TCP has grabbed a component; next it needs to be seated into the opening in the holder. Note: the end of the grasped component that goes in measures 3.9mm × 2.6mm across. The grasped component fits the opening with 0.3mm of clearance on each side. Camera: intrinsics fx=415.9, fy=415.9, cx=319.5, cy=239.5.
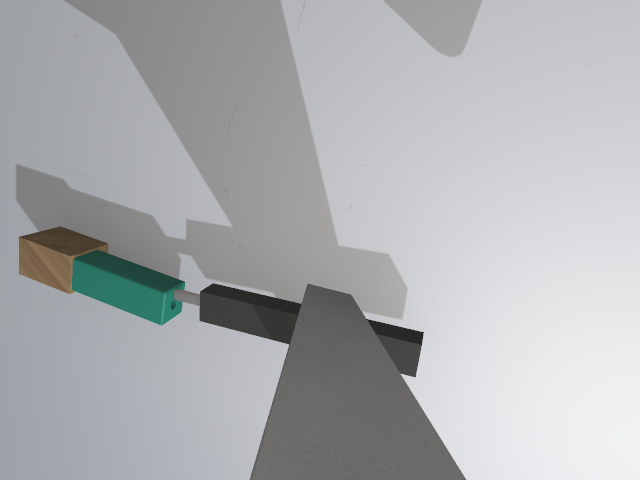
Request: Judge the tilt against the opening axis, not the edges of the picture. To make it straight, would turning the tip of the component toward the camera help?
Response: Yes
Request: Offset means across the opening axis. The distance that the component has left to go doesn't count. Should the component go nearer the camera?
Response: No
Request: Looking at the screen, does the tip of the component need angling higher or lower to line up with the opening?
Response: Higher
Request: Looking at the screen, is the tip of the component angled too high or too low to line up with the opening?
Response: Too low
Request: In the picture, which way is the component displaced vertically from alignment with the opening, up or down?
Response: Up
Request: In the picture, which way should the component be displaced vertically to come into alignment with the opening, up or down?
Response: Down
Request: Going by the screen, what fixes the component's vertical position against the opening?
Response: Bring it lower
